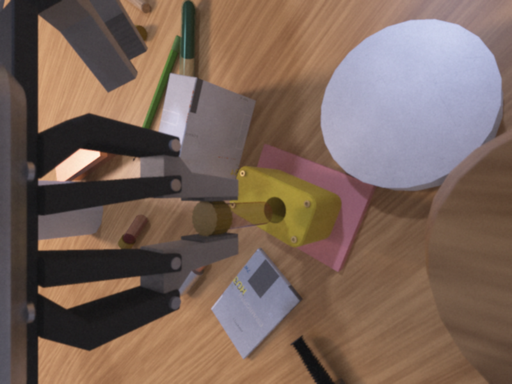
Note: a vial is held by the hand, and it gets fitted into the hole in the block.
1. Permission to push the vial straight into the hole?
Yes. It's lined up and straight, so slide it straight in.
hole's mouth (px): (274, 210)
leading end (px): (264, 212)
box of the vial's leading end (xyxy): [255, 202, 272, 223]
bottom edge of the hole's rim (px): (276, 223)
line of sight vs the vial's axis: 36 deg
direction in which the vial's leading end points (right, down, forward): [0.60, 0.00, 0.80]
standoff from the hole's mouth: 1.3 cm
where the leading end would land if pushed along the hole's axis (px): (276, 211)
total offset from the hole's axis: 0.2 cm
